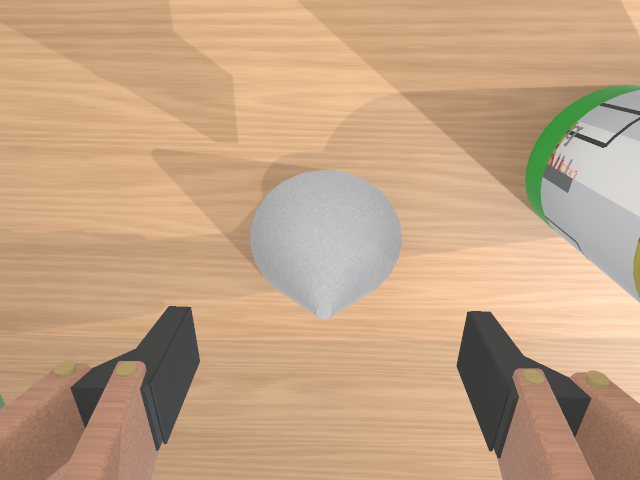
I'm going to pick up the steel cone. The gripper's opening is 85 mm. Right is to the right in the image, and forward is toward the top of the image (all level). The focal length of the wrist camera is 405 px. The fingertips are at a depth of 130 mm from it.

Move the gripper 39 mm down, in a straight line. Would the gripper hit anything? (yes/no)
no

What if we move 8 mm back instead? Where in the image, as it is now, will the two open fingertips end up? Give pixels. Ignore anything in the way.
[199, 354] and [457, 359]

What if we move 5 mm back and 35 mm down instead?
[223, 288] and [434, 291]
